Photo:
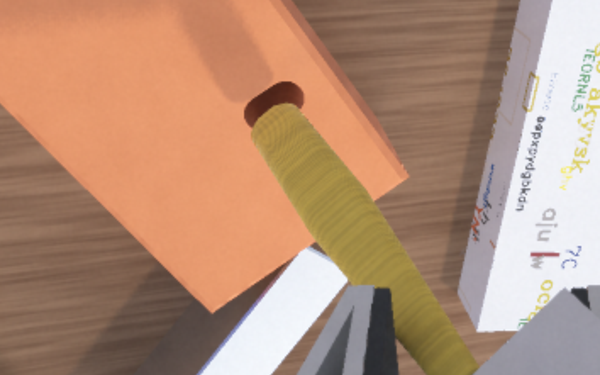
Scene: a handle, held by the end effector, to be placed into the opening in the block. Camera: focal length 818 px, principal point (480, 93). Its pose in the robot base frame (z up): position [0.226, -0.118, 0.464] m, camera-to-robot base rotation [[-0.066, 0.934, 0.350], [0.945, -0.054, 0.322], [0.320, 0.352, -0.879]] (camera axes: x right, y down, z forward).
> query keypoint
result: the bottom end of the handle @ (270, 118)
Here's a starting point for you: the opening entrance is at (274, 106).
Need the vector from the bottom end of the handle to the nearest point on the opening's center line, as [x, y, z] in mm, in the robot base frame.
[1.0, 1.5, 0.0]
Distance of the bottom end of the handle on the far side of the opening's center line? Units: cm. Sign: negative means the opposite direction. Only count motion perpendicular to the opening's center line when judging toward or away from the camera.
-0.13
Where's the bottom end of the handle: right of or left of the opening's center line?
Left
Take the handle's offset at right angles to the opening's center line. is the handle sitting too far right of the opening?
no
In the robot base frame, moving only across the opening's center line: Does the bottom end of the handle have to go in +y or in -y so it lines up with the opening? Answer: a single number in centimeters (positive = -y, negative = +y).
-0.15
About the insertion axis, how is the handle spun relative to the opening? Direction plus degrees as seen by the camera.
CCW 3°
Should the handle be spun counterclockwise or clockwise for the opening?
Clockwise
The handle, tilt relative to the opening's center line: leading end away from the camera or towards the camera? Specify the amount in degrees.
0°
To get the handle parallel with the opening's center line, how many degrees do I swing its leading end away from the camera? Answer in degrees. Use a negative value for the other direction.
0
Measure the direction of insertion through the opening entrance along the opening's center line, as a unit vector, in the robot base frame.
[0.00, 0.00, -1.00]
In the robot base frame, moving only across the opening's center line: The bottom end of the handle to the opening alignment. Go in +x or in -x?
+x
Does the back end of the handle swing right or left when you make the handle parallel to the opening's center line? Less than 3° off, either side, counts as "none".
Left
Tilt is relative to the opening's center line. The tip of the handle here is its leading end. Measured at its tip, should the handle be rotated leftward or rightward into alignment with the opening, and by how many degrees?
Rightward, 9°
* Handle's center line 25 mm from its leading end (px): (306, 167)
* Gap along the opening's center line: 0.88 cm
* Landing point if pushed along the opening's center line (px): (266, 102)
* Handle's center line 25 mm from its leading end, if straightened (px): (284, 174)
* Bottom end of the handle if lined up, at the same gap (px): (278, 122)
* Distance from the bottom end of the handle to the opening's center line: 0.18 cm
